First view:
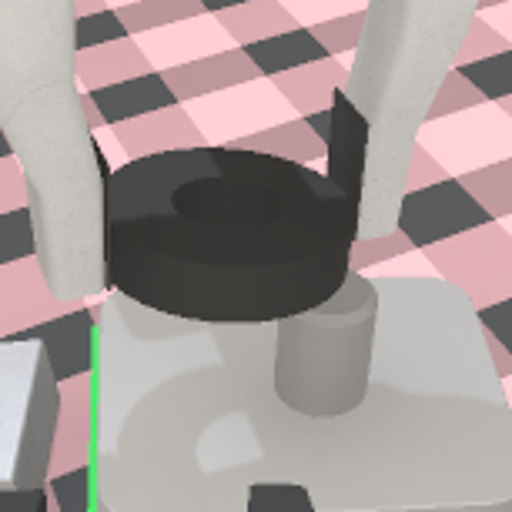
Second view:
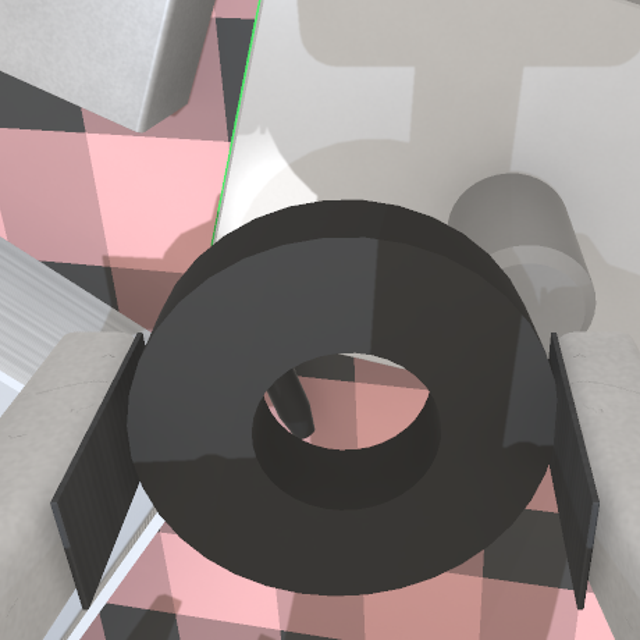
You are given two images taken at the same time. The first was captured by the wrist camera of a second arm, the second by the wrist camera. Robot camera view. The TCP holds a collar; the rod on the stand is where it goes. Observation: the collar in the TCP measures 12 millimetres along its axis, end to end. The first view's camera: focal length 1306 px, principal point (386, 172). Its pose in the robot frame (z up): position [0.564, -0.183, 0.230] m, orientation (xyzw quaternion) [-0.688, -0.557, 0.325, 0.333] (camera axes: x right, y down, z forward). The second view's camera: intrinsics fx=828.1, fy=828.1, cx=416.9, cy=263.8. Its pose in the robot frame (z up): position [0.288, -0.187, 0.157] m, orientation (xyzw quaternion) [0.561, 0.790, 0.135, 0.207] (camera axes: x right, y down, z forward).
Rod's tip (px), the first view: (330, 288)
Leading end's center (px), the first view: (223, 256)
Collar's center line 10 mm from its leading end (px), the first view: (227, 211)
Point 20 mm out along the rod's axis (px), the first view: (338, 212)
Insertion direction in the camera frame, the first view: [-0.10, 0.84, 0.54]
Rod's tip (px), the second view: (525, 315)
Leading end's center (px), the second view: (347, 380)
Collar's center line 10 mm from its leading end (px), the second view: (347, 424)
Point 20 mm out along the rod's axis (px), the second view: (543, 403)
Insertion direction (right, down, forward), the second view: [0.00, -0.50, 0.87]
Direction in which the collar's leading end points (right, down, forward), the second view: [-0.08, -0.40, 0.91]
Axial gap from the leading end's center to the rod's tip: 14.8 mm
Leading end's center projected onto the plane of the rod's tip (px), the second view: (354, 316)
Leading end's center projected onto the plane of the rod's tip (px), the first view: (220, 313)
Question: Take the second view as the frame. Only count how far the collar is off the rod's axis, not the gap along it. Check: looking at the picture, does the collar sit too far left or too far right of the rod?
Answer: Too far left
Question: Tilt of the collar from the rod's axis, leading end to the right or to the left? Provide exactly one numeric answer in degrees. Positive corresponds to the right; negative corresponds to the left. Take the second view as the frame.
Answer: -5
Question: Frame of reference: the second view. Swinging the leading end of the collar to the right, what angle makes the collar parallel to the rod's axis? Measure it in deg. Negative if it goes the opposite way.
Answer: 5
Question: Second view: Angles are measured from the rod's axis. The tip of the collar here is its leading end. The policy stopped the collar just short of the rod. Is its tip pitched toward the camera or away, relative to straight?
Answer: Its tip is pitched away from the camera.
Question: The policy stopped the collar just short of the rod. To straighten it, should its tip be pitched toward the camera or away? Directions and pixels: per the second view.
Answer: Its tip should be pitched toward the camera.
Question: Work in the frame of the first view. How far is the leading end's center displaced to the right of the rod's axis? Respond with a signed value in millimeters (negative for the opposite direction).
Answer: -22.4
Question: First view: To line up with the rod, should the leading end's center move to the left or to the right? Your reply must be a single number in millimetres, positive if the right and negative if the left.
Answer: 22.4
